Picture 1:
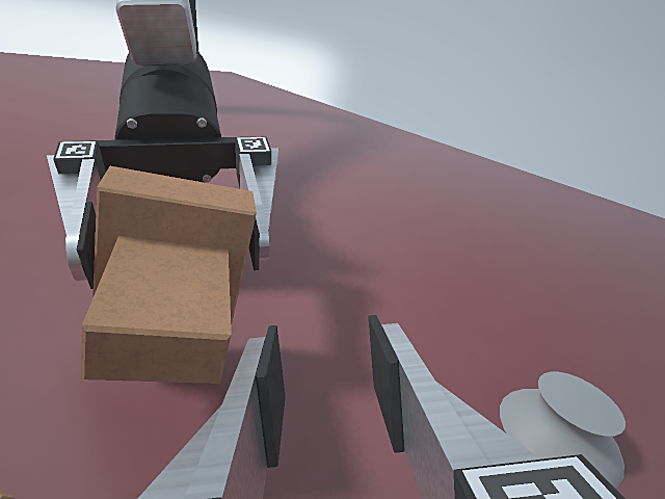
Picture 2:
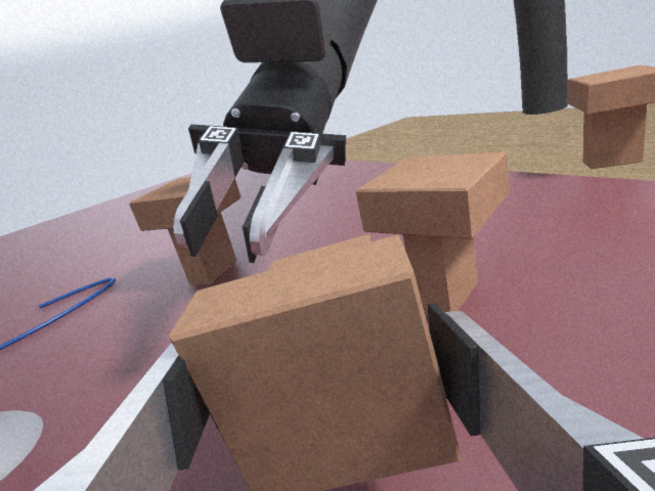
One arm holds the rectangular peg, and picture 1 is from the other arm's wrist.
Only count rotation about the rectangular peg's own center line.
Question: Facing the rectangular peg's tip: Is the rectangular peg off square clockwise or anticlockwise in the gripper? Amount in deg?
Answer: clockwise, 13°
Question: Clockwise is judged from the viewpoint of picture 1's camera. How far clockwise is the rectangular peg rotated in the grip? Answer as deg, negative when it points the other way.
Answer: 13
